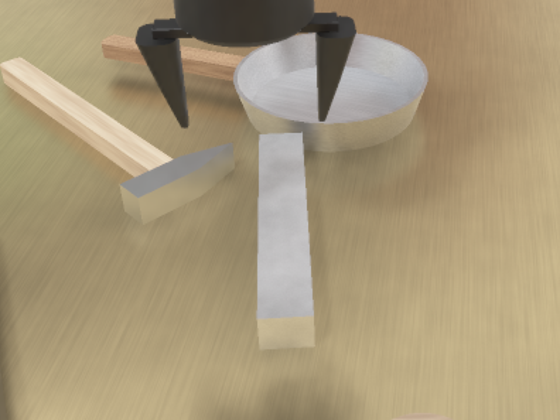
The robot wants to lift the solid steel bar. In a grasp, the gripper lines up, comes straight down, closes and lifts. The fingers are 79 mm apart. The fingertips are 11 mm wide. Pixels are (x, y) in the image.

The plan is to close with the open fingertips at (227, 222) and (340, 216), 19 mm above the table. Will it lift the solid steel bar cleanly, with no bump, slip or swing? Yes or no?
Yes
